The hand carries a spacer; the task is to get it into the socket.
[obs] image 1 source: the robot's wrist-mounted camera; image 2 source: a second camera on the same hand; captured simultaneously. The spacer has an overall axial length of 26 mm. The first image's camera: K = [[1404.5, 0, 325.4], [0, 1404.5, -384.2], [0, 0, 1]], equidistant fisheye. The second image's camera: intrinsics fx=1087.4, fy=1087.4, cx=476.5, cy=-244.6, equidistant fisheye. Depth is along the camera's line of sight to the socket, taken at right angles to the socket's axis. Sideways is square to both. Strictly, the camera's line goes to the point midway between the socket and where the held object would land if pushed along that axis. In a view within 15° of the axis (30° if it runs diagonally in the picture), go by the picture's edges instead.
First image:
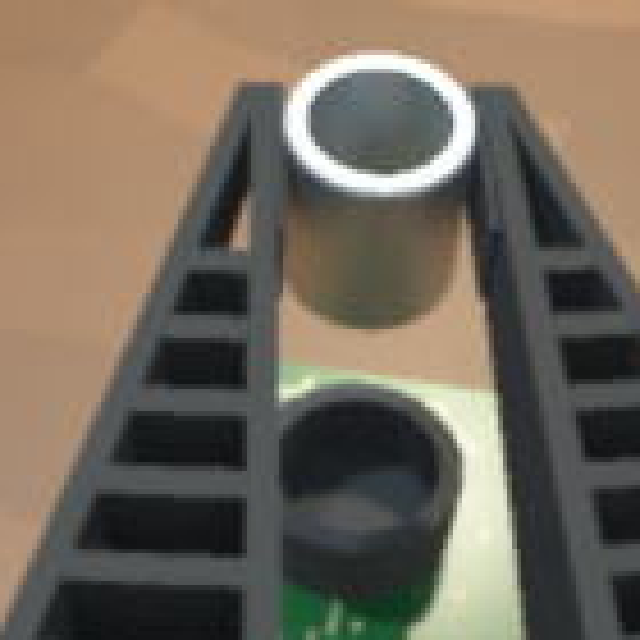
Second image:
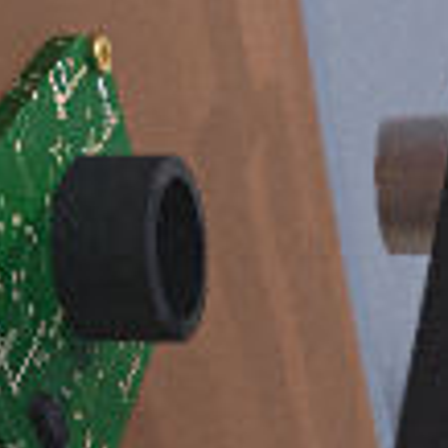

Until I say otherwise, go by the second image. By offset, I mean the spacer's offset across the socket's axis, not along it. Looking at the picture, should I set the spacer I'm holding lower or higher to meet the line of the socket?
lower
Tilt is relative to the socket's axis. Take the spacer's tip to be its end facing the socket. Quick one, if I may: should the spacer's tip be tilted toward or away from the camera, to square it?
Toward
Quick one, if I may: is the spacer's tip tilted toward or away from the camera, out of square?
Away
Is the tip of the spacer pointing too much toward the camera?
No
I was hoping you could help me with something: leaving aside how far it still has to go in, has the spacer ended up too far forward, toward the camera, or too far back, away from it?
back
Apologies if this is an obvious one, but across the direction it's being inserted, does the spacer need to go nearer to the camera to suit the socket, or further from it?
nearer
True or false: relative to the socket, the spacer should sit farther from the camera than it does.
False
